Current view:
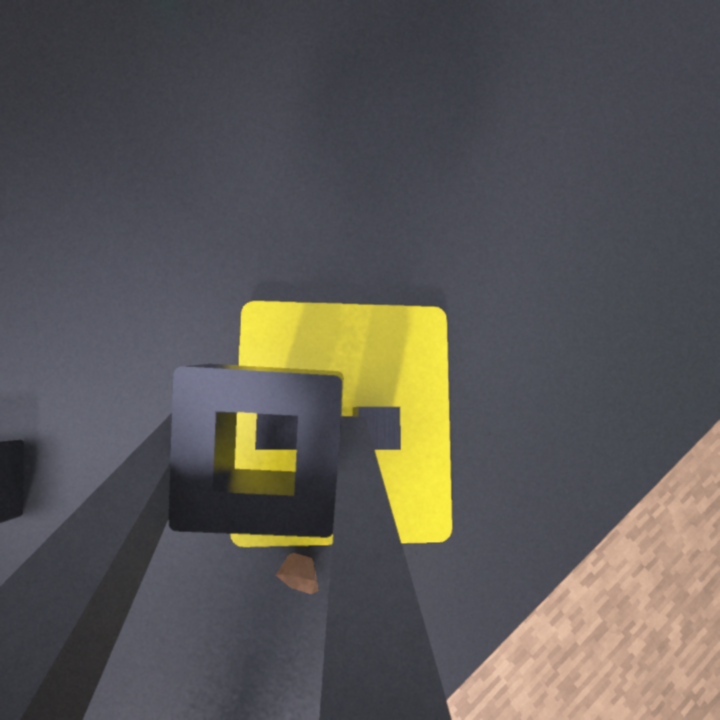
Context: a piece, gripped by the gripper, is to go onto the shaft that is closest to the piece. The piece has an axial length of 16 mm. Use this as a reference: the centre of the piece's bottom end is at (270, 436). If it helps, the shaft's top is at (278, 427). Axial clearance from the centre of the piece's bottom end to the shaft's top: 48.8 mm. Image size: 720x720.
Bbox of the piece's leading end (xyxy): [197, 363, 344, 507]
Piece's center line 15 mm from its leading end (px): (256, 452)
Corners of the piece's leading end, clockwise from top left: (202, 363), (344, 371), (336, 507), (197, 501)
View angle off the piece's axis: 19°
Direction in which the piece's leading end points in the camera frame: [-0.03, -0.05, 1.00]
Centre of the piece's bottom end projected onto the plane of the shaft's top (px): (290, 428)
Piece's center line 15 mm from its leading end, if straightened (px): (260, 441)
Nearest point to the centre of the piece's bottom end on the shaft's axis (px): (252, 435)

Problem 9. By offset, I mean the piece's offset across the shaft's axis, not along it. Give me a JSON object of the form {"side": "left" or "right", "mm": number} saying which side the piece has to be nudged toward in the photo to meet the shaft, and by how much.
{"side": "left", "mm": 4.8}

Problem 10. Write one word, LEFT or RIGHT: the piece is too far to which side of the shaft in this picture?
RIGHT

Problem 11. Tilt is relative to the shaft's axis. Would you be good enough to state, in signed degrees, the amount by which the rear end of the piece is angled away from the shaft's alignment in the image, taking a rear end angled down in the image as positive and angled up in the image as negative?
+10°

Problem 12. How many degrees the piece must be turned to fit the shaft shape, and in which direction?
2° counterclockwise

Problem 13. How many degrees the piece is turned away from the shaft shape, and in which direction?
2° clockwise

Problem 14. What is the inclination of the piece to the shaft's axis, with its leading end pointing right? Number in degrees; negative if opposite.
3

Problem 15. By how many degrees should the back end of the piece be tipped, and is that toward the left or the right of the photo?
3°, toward the right.
